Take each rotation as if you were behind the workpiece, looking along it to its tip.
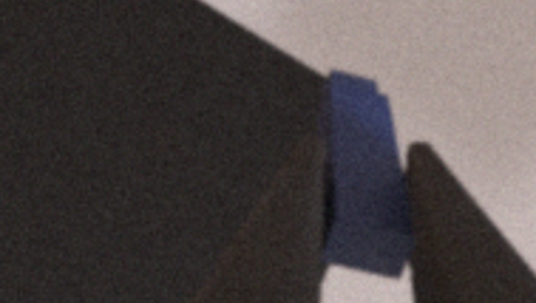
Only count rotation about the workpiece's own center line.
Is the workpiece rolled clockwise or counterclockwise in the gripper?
Clockwise

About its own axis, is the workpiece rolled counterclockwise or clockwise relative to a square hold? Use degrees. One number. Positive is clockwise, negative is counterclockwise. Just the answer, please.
13
